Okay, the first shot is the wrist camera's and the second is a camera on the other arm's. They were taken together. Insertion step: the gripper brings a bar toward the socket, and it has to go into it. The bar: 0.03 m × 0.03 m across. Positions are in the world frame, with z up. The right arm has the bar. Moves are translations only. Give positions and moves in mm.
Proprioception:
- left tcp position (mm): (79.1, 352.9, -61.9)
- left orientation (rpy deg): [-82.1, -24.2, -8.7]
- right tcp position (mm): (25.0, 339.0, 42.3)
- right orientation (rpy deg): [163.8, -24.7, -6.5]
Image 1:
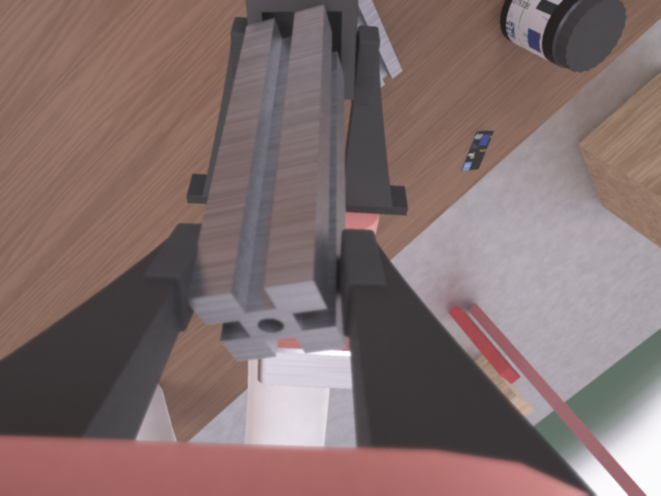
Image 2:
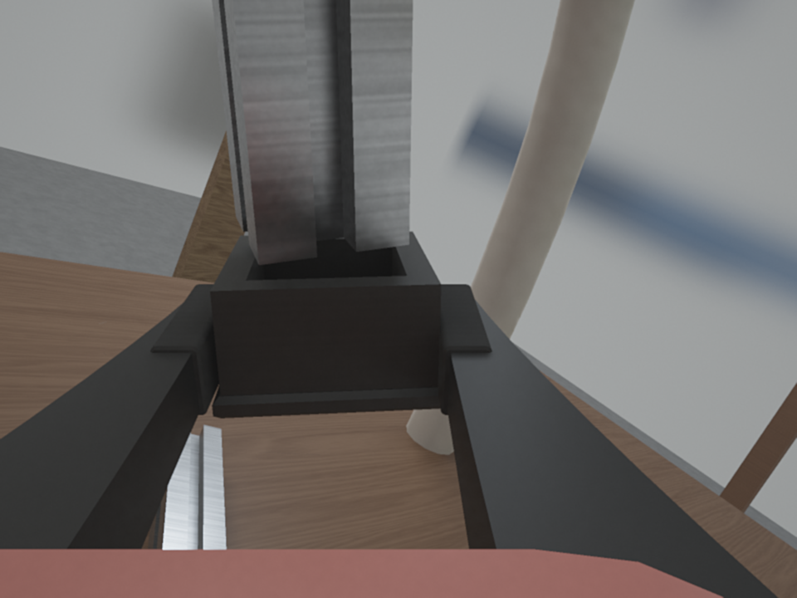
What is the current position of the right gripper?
(25.0, 339.0, 42.3)
